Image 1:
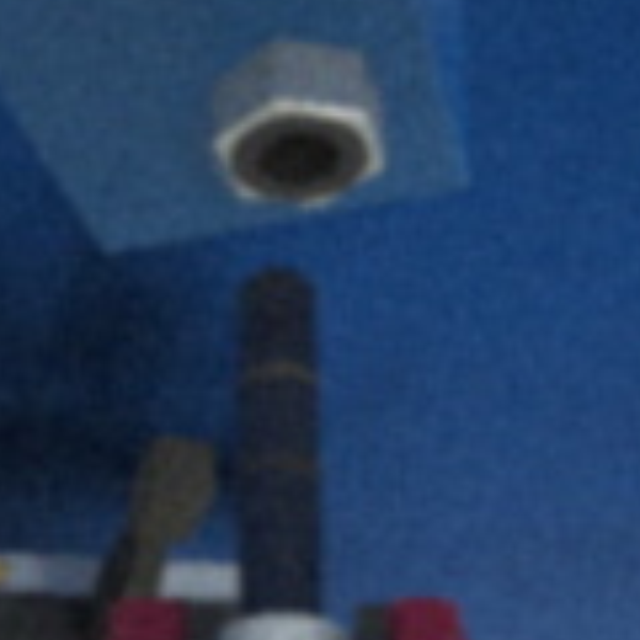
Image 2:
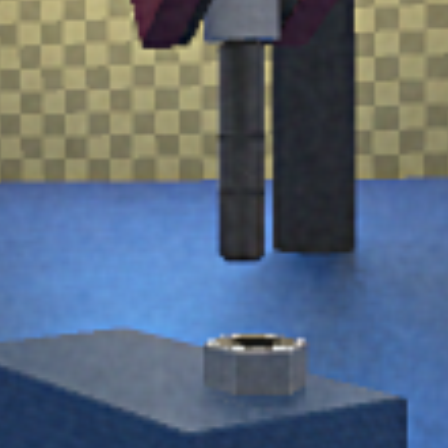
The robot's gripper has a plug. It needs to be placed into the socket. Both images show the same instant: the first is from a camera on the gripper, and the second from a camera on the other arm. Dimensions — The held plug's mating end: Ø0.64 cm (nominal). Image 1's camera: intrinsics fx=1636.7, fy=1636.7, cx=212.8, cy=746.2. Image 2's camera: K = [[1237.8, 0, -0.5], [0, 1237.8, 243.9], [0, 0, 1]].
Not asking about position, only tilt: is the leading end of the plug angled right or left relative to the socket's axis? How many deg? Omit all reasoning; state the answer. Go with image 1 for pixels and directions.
0°
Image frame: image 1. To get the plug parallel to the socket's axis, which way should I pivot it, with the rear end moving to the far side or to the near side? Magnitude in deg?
0°
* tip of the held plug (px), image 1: [277, 281]
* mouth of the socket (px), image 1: [299, 159]
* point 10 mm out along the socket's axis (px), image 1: [301, 267]
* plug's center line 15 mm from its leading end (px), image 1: [279, 454]
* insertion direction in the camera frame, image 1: [0.00, -0.96, 0.28]
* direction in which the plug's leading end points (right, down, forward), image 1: [0.00, -0.96, 0.28]
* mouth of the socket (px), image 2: [255, 342]
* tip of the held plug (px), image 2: [241, 261]
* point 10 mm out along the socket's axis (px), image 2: [255, 270]
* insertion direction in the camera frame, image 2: [0.02, 0.99, 0.10]
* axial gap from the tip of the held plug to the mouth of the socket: 11.3 mm
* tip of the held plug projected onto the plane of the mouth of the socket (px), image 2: [242, 342]
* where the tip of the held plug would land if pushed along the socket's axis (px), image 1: [275, 159]
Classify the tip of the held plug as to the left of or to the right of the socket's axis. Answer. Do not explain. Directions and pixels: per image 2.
left
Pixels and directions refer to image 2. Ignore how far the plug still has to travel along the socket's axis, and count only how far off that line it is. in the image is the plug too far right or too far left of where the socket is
too far left
